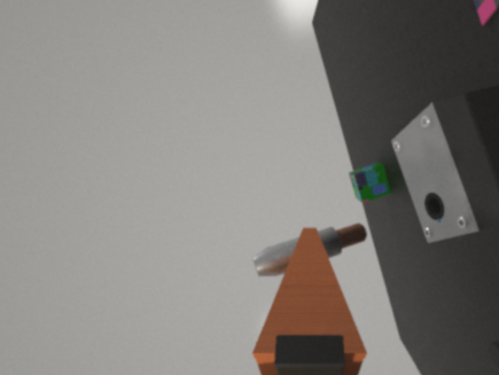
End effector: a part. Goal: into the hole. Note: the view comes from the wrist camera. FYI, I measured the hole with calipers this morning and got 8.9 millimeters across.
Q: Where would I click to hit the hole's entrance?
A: (434, 206)
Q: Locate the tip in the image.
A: (363, 231)
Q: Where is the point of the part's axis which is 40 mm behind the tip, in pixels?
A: (278, 259)
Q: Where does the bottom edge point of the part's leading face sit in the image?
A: (365, 237)
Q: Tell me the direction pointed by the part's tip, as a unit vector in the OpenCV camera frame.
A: [0.92, -0.31, 0.25]
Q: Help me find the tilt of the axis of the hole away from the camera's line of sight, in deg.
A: 53°
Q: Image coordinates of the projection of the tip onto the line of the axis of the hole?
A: (359, 231)
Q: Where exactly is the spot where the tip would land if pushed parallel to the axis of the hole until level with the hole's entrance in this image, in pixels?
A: (439, 206)
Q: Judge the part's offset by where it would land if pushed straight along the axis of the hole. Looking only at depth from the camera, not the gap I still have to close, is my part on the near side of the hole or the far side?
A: It's on the near side.
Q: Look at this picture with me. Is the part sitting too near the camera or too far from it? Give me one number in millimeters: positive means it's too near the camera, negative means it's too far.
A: +4 mm
